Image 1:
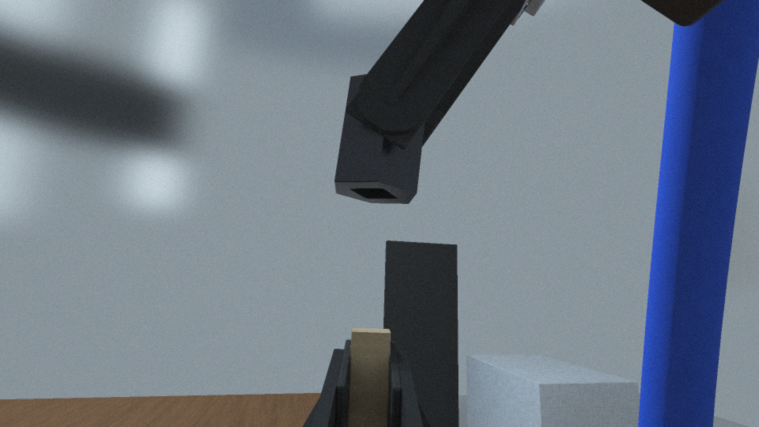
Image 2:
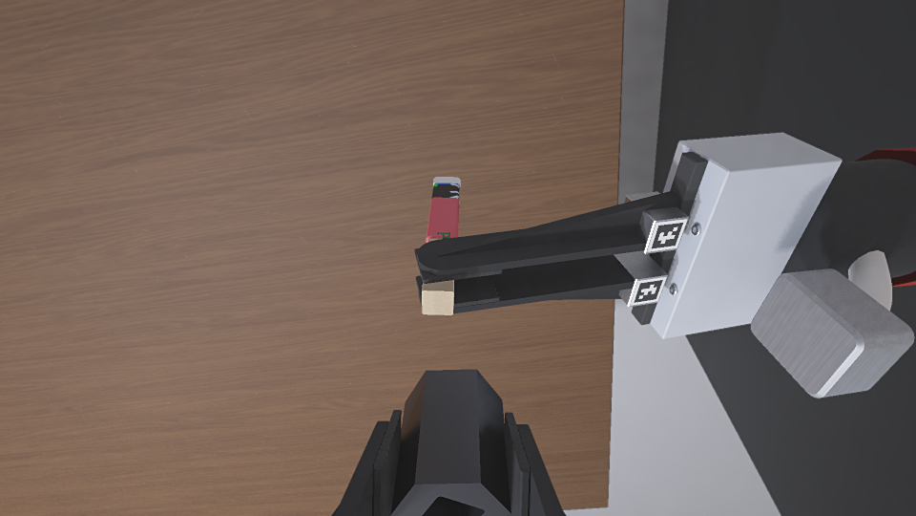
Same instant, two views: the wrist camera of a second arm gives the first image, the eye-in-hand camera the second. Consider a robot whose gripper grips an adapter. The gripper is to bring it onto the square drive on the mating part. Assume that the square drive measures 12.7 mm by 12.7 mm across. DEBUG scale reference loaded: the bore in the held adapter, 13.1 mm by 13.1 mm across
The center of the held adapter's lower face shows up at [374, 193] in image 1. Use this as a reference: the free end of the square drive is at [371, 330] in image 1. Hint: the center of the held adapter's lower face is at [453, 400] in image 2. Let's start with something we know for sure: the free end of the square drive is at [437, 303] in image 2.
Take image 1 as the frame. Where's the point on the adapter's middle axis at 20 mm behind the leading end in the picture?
[381, 139]
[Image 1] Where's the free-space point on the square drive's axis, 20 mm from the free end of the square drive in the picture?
[373, 270]
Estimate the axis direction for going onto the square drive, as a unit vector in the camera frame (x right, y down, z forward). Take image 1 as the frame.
[-0.03, 0.98, -0.20]
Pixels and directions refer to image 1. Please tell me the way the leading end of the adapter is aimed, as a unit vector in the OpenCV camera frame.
[-0.13, 0.97, -0.19]
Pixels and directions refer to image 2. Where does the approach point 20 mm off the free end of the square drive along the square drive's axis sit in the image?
[434, 339]
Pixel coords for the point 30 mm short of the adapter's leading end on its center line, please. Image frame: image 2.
[451, 488]
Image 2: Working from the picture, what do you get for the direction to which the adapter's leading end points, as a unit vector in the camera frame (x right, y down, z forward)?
[0.01, -0.51, 0.86]
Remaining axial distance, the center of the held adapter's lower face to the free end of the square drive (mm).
45.7 mm
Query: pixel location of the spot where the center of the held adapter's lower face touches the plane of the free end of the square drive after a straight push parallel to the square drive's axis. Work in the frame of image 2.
[456, 305]
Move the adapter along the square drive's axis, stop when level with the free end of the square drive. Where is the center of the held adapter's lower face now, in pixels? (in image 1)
[368, 332]
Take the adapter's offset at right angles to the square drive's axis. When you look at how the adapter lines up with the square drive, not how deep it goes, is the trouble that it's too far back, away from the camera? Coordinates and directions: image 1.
No
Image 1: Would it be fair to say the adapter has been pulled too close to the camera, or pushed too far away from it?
pulled
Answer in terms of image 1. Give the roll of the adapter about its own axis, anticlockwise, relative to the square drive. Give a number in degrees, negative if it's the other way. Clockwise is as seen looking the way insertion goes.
-26
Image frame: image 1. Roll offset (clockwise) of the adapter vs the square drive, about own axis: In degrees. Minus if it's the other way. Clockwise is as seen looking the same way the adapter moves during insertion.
+26
